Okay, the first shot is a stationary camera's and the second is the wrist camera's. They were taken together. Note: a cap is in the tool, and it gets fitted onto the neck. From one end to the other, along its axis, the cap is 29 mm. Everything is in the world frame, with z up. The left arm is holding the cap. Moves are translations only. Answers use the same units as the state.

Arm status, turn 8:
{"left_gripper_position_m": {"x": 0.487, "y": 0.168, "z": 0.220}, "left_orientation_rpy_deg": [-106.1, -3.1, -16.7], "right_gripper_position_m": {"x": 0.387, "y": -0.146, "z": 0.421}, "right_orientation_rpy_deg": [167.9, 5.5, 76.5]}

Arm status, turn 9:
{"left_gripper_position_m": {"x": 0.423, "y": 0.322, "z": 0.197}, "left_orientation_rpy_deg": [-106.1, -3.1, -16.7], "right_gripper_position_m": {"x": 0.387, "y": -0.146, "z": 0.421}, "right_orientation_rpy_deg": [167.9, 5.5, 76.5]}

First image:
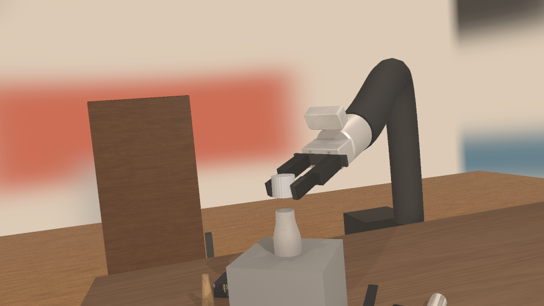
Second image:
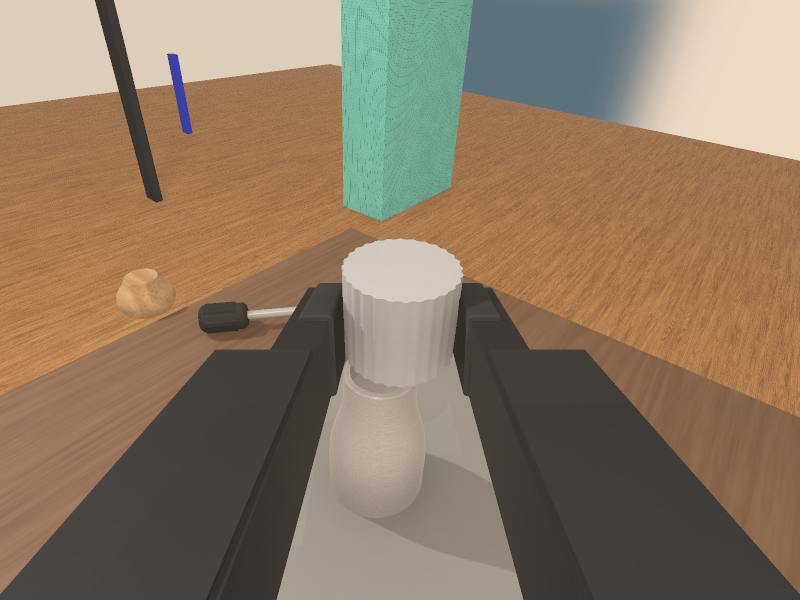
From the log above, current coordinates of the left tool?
{"x": 0.423, "y": 0.322, "z": 0.197}
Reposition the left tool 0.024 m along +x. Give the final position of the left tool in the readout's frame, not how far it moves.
{"x": 0.447, "y": 0.322, "z": 0.197}
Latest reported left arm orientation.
[-106.1, -3.1, -16.7]
